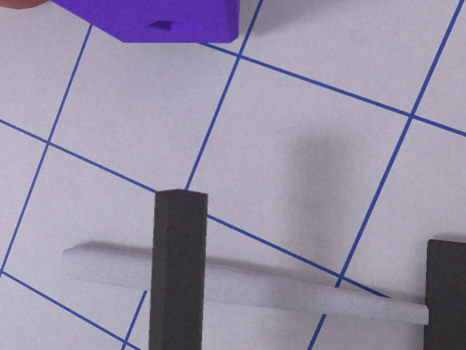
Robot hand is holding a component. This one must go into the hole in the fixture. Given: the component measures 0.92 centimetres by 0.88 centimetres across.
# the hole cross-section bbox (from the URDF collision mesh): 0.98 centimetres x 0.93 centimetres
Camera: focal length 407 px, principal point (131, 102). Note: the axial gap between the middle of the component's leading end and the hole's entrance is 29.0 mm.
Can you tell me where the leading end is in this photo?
(182, 194)
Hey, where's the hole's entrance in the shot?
(174, 26)
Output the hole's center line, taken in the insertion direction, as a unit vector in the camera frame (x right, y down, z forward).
[0.04, -1.00, 0.01]
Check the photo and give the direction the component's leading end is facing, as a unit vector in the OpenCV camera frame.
[0.04, -1.00, 0.01]
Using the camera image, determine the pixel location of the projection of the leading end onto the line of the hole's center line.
(167, 189)
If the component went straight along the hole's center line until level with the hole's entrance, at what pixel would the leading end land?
(190, 23)
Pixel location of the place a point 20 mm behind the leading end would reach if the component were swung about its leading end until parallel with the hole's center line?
(177, 313)
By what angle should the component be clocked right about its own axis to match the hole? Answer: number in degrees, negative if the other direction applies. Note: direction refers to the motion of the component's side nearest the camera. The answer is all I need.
+2
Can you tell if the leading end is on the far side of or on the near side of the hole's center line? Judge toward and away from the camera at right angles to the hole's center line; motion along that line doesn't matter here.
Near side
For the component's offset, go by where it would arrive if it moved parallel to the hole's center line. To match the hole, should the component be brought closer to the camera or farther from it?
Farther
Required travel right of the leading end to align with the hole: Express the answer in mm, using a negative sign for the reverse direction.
-2.7
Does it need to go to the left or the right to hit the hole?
left
